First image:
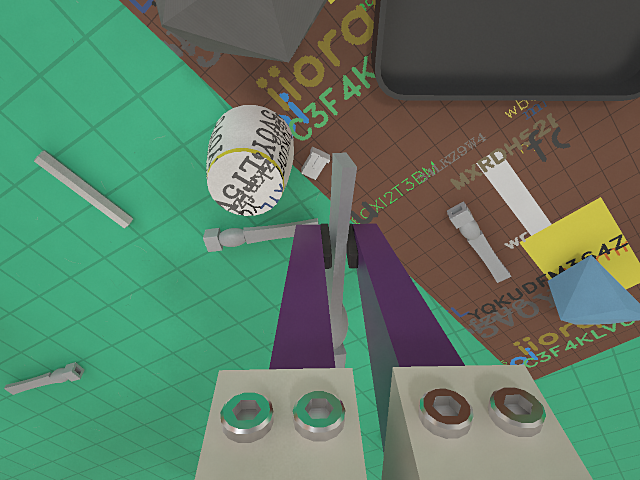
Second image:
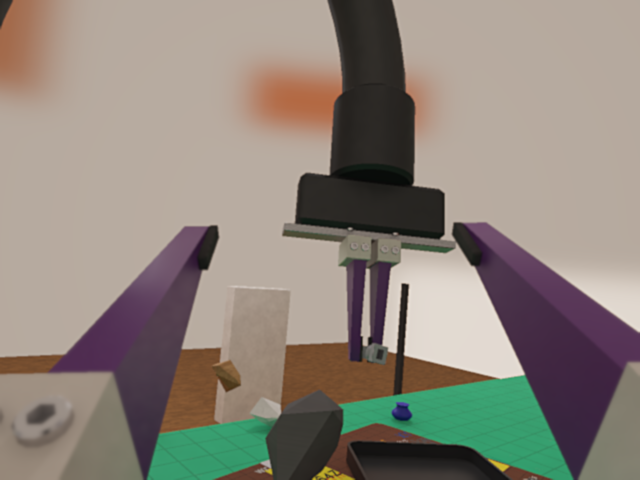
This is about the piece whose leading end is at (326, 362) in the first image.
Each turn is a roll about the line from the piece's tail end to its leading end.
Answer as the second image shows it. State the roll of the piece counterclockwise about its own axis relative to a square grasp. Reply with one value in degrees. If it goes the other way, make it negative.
-10

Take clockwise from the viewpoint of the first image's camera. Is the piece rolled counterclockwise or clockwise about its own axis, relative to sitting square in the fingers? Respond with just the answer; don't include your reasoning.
Counterclockwise
